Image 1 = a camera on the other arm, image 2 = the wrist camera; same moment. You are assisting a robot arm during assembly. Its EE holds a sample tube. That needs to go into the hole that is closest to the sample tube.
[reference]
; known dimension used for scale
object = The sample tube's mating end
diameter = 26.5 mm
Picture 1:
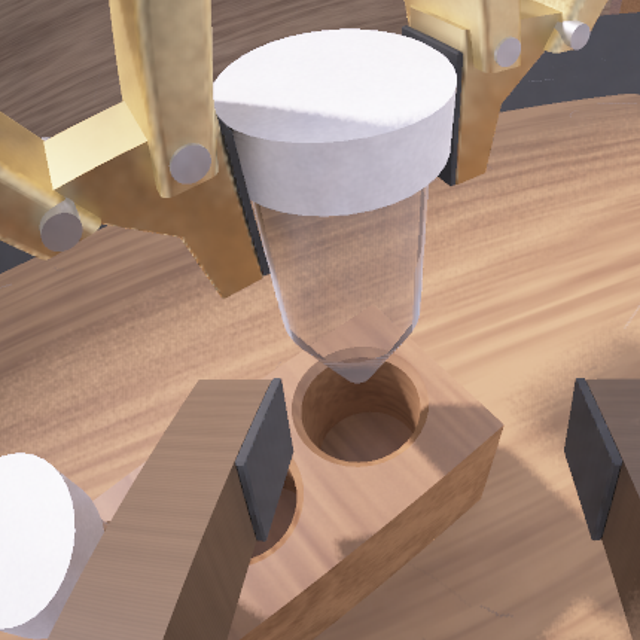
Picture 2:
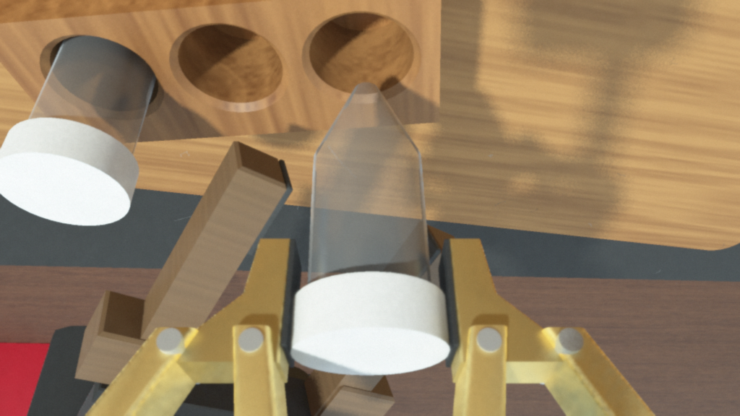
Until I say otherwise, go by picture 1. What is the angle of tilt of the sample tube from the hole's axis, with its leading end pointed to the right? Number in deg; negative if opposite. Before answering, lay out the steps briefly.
Leading end at (357, 370)
50 mm back along its center line: (341, 197)
If it were straight, that would be at (332, 193)
The difference has a component of 7.7 px to the right
At about 6.5 px/mm, that's 7.7 / 6.5 = 1.2 mm
Its back end leans asin(1.2 / 50) = 1° that way, so its leading end points to the left
So: -1
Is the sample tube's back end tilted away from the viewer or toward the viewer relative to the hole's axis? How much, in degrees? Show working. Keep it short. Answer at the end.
Leading end at (357, 370)
50 mm back along its center line: (341, 197)
If it were straight, that would be at (332, 193)
The difference has a component of 4.9 px toward the viewer
At about 3.97 px/mm, that's 4.9 / 3.97 = 1.2 mm
Its back end leans asin(1.2 / 50) = 1° that way, so its leading end points away from the viewer
So: 1 deg toward
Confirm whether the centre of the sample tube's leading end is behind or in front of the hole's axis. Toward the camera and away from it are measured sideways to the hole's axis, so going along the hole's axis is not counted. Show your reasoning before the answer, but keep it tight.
Picture 1: leading end at (357, 370), hole at (359, 403)
Picture 2: leading end at (366, 91), hole at (361, 61)
Let g be the gap along the axis, d the offset away from picture 1's camera, and s the offset to the right in picture 1
s ≈ 0.9 mm
In picture 1 it looks 7.3 mm out along the axis: 0.5 g + 0.87 d - 0.01 s = 7.3
In picture 2 it looks 7.6 mm out along the axis: 0.67 g - 0.68 d + 0.3 s = 7.6
Solving: g = 12.3 mm, d = 1.3 mm
So: behind
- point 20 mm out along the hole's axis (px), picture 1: (351, 356)
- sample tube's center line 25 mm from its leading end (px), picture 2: (367, 166)
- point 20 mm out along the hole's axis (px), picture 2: (361, 114)
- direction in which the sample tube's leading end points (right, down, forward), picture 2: [-0.01, -0.85, 0.52]
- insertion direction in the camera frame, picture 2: [0.00, -0.84, 0.55]
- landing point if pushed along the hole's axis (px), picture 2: (366, 59)
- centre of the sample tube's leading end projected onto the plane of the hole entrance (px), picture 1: (362, 397)
